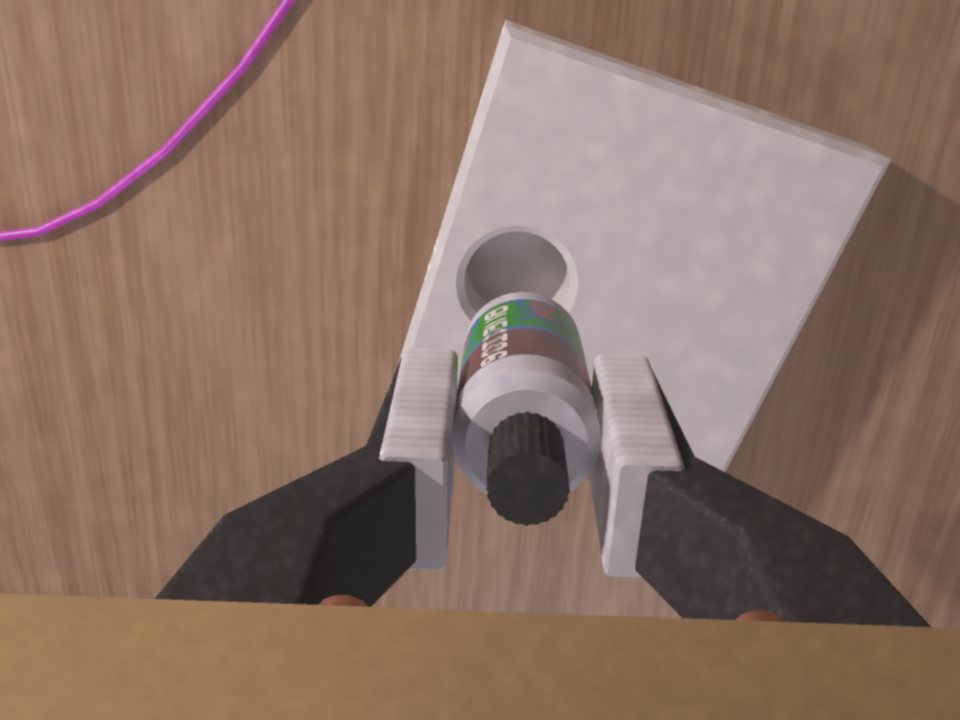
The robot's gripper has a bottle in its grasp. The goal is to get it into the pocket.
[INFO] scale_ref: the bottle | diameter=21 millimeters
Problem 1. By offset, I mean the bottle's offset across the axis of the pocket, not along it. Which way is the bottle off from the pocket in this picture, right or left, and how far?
Right, 0.7 mm
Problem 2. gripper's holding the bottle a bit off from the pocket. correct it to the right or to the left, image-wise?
to the left
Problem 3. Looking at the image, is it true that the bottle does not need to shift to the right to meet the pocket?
Yes
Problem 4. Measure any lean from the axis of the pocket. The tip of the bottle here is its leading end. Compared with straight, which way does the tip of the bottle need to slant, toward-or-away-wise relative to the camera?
Toward the camera
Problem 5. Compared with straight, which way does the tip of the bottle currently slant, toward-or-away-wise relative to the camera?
Away from the camera
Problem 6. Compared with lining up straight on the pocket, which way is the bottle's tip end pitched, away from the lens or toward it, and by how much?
Away from the lens, 4°
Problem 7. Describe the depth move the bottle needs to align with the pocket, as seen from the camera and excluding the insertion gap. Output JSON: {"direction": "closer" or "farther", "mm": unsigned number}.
{"direction": "farther", "mm": 5.2}
